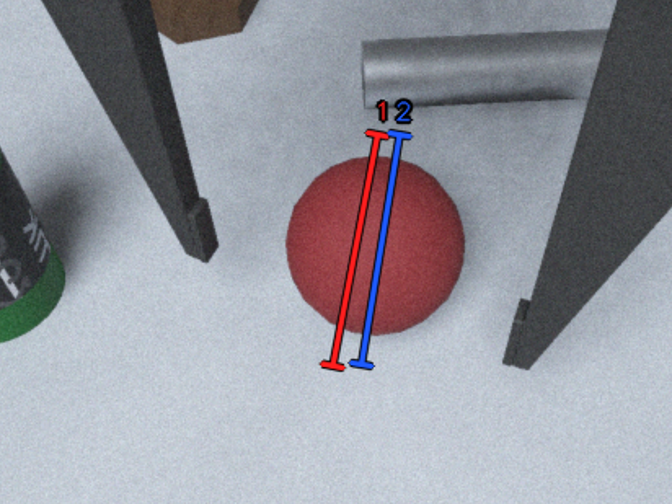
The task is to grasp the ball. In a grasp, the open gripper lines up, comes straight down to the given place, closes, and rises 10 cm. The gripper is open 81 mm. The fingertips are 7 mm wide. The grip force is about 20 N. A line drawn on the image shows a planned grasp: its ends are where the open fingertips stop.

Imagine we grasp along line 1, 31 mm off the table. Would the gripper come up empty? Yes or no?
No
